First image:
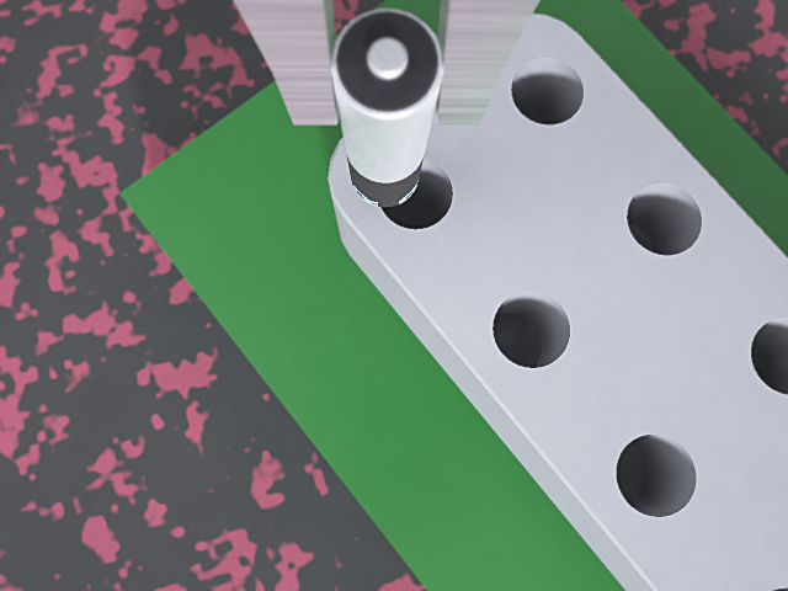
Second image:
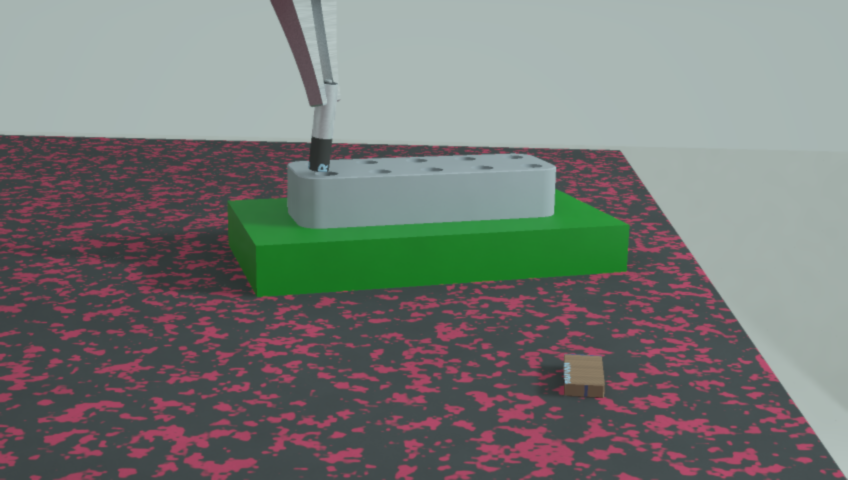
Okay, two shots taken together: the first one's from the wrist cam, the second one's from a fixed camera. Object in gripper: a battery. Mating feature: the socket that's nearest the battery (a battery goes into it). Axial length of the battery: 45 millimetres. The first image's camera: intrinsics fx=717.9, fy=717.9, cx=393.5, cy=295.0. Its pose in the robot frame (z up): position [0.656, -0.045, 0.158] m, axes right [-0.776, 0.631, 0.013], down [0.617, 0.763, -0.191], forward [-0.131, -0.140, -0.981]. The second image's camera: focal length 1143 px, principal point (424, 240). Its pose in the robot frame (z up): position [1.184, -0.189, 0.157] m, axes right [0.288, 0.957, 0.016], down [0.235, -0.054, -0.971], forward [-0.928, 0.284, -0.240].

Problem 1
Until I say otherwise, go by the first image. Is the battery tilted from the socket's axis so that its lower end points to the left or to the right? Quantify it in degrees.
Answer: Left, 0.7°

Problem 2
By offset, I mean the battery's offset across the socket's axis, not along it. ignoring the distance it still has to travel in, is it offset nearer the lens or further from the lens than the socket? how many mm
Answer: further from the lens, 1.9 mm

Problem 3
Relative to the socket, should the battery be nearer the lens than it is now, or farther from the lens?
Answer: Nearer

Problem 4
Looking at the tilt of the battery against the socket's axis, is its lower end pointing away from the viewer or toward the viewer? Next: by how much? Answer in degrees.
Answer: Away, 7.1°

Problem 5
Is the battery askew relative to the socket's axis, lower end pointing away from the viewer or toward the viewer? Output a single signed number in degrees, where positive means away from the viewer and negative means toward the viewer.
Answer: 7.1
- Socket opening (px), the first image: (415, 193)
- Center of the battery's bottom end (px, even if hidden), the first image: (384, 173)
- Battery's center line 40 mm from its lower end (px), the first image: (387, 77)
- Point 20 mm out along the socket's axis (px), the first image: (422, 142)
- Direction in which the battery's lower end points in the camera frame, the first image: [-0.02, 0.07, 1.00]
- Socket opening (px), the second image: (326, 173)
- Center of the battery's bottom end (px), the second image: (318, 169)
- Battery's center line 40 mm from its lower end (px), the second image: (327, 90)
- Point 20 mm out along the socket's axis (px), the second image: (326, 134)
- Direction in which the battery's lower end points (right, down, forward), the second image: [-0.13, 0.95, 0.28]
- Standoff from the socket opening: 2.6 mm
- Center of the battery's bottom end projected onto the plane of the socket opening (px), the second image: (318, 174)
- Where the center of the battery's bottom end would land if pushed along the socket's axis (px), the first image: (384, 179)

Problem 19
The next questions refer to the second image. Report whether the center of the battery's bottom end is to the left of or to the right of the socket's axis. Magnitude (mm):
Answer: Left, 4.2 mm
